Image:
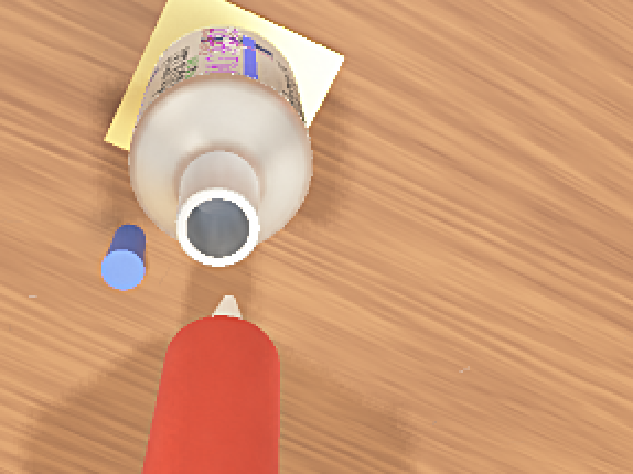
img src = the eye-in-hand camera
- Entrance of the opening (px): (217, 228)
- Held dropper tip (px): (229, 300)
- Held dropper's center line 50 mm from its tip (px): (213, 451)
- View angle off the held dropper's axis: 26°
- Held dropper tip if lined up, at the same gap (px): (215, 287)
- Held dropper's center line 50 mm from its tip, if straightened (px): (226, 450)
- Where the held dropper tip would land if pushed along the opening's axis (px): (229, 240)
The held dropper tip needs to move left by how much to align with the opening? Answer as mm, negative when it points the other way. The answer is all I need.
2.5
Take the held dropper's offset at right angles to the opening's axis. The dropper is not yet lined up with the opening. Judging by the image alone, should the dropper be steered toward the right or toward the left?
Toward the left
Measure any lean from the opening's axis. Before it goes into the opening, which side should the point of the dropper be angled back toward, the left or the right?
It should be angled back toward the left.
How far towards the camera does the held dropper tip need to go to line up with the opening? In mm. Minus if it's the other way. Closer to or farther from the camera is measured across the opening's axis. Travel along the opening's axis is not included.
2.6
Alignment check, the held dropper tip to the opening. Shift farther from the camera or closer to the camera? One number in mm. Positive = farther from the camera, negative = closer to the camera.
-2.6
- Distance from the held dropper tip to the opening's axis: 3.7 mm
